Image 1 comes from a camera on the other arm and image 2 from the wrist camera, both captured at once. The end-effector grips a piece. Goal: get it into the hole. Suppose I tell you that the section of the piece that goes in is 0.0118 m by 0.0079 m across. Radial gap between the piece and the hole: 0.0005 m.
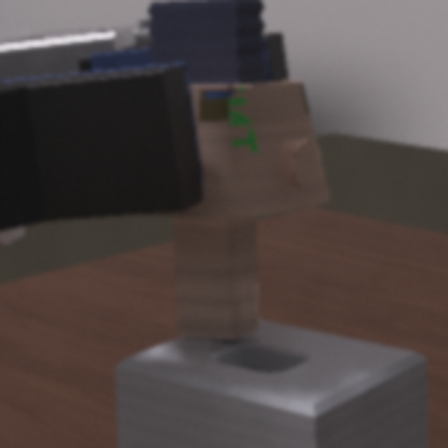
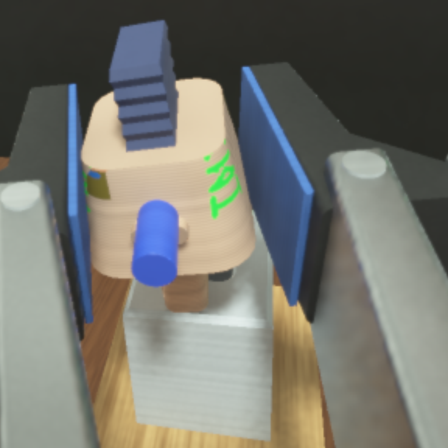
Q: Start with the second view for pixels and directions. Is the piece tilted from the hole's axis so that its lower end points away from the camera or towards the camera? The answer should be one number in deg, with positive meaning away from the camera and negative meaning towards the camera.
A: +4.2

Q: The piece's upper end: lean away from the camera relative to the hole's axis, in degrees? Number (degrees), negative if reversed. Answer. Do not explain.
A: -4.2

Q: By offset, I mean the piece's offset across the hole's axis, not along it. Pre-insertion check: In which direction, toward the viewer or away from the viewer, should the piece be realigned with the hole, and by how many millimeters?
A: Away from the viewer, 10 mm

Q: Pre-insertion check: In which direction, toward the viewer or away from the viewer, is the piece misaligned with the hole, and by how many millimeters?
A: Toward the viewer, 10 mm

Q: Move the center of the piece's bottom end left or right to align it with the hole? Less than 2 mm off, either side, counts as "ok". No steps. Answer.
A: right

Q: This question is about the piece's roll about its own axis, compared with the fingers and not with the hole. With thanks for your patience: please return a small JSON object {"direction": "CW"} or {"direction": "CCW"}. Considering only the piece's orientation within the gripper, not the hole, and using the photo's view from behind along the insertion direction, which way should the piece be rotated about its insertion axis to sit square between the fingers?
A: {"direction": "CCW"}

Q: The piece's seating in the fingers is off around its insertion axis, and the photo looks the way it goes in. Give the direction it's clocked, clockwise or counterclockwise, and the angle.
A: clockwise, 9.5°

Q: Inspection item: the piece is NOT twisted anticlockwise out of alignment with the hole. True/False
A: False

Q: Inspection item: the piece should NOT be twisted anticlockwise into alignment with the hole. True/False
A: True
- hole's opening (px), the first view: [259, 357]
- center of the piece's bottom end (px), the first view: [218, 331]
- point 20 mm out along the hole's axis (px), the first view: [256, 221]
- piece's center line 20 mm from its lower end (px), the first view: [213, 198]
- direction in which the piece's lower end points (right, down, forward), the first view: [0.04, 1.00, 0.00]
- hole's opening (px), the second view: [211, 258]
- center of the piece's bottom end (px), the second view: [187, 289]
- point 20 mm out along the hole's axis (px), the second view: [208, 172]
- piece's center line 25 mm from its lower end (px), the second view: [166, 182]
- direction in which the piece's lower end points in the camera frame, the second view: [0.23, 0.82, 0.53]
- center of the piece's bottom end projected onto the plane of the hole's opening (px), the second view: [187, 293]
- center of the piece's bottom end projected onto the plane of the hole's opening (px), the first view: [218, 338]

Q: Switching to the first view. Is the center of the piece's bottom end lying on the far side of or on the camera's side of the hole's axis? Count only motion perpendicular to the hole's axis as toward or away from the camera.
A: far side
